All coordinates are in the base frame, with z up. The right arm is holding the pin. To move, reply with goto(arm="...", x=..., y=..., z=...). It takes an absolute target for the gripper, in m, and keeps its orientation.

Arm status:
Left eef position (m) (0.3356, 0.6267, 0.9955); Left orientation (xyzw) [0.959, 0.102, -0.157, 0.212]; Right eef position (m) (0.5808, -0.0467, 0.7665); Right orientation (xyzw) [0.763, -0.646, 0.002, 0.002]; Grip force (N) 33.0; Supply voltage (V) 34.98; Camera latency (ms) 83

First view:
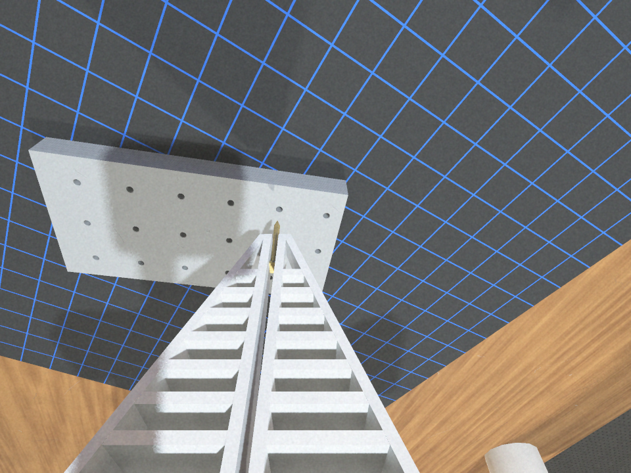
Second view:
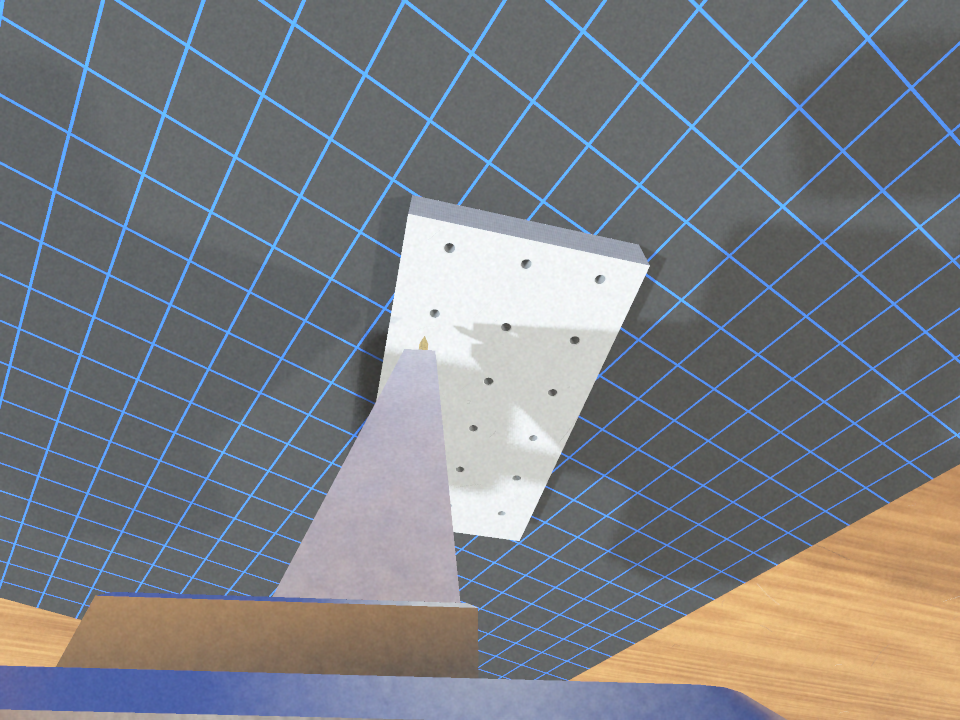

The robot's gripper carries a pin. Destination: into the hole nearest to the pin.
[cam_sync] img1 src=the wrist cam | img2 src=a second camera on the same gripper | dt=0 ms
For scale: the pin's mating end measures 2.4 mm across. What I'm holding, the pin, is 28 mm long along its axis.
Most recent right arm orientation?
[0.763, -0.646, 0.002, 0.002]
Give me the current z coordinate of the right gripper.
0.7665
